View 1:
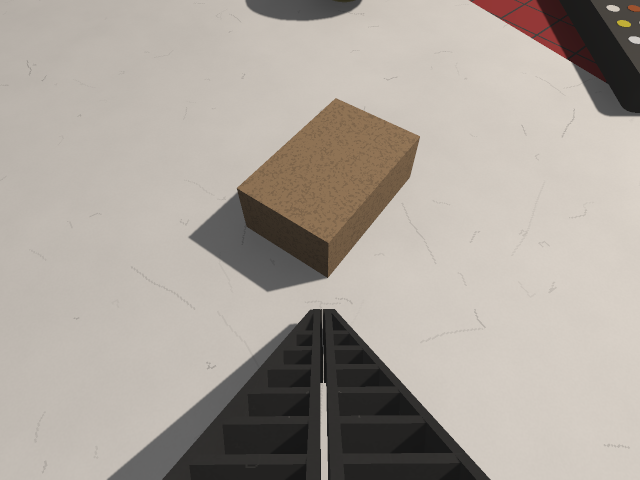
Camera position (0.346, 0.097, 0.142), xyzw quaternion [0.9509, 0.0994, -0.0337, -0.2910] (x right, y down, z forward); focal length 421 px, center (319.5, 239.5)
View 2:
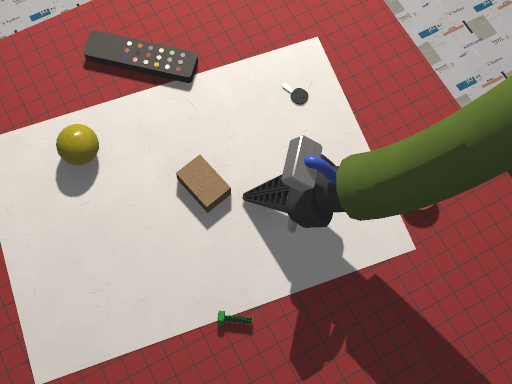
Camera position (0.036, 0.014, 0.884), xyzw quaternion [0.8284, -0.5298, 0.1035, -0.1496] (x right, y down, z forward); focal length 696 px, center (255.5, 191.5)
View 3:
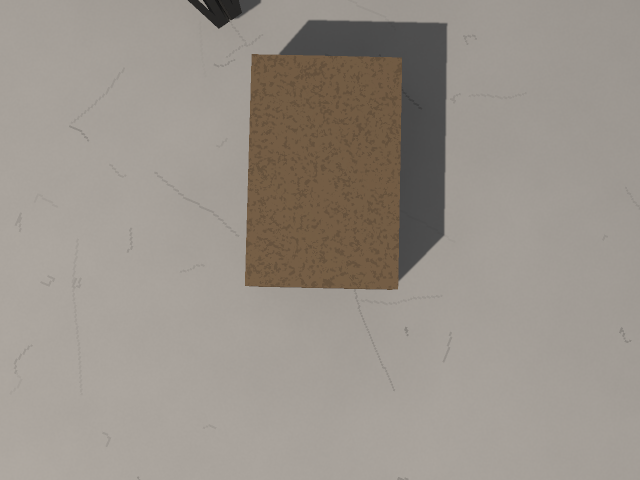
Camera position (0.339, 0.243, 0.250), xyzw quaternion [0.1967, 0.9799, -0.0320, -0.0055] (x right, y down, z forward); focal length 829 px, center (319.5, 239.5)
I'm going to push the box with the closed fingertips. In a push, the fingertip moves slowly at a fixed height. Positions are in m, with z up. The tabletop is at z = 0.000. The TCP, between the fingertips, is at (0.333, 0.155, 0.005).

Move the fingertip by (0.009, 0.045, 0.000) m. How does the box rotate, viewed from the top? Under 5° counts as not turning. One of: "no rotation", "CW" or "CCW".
no rotation

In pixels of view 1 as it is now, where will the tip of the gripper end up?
(368, 221)

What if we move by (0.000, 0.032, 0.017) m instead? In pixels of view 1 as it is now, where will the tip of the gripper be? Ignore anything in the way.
(341, 217)

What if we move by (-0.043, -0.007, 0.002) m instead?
(197, 311)
